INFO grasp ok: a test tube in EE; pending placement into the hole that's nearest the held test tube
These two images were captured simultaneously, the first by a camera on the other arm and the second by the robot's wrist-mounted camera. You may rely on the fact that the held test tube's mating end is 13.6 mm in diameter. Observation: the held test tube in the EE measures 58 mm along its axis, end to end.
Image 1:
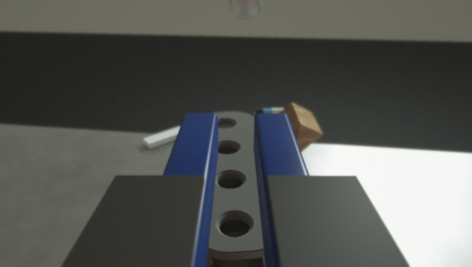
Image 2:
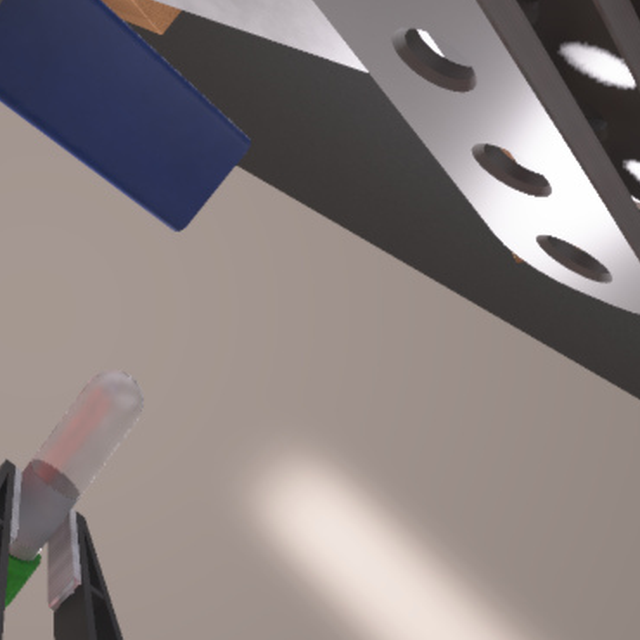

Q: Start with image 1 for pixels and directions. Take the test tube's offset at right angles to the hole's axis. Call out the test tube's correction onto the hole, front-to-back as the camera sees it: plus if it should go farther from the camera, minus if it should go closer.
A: -4 mm
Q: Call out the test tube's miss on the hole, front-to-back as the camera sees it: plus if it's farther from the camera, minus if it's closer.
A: +4 mm
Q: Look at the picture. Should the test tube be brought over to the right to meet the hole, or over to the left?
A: left
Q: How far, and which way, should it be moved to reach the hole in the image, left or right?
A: 9 mm left
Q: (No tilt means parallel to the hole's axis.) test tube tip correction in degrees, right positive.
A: -6
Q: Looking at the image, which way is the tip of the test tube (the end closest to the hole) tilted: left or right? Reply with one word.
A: right
